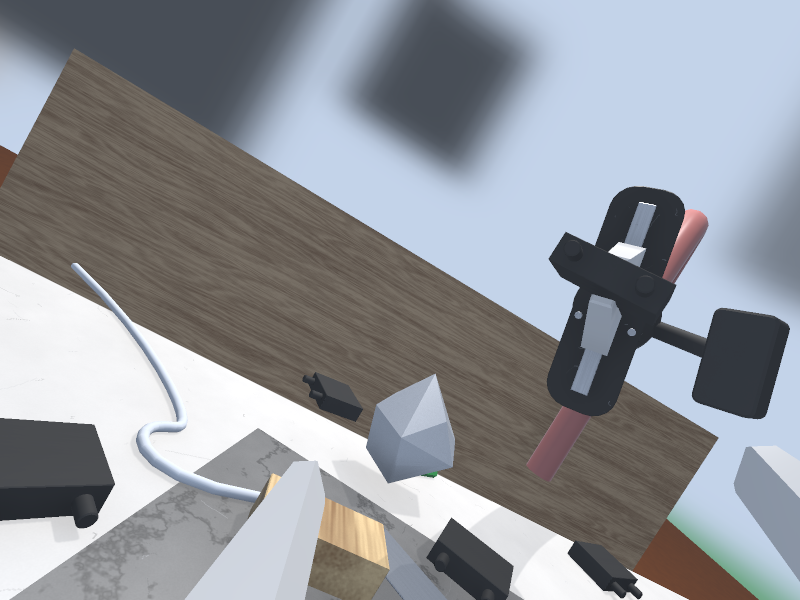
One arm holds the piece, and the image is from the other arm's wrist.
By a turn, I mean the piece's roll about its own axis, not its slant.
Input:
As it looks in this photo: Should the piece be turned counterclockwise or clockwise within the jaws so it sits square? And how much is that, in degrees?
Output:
12° counterclockwise

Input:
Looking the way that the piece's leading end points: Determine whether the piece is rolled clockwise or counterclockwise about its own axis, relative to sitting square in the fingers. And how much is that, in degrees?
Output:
12° counterclockwise

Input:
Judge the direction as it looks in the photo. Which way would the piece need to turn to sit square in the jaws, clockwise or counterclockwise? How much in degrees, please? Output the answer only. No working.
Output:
12° counterclockwise
